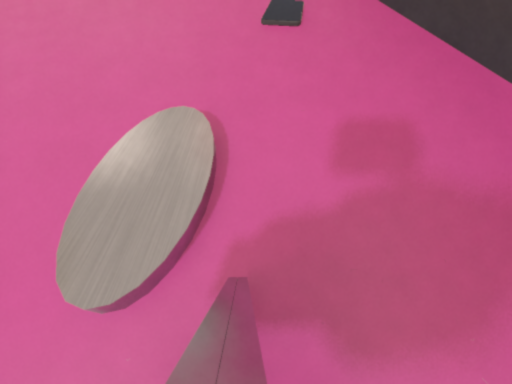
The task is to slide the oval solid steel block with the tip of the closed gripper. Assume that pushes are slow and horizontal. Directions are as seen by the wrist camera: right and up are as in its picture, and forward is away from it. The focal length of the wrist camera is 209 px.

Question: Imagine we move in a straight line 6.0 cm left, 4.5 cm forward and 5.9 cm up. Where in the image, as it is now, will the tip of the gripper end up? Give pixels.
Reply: (163, 182)

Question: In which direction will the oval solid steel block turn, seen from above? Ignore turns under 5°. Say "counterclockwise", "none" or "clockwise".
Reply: none

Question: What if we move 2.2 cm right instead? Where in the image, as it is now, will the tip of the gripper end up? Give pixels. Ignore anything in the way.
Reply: (278, 288)

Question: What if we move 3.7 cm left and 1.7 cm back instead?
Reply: (154, 305)
